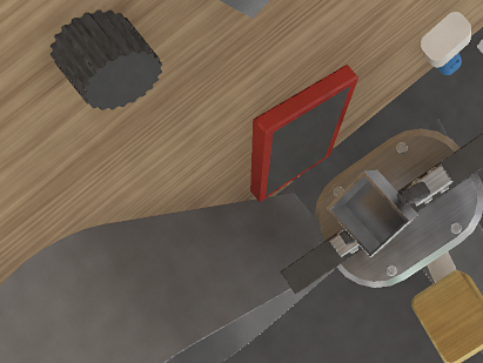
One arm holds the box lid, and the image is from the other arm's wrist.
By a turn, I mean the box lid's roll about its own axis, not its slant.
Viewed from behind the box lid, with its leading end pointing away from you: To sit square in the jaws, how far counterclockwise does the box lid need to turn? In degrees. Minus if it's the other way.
9
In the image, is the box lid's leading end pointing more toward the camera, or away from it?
Toward
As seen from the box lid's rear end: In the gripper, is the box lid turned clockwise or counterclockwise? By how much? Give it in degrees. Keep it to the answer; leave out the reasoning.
9° clockwise
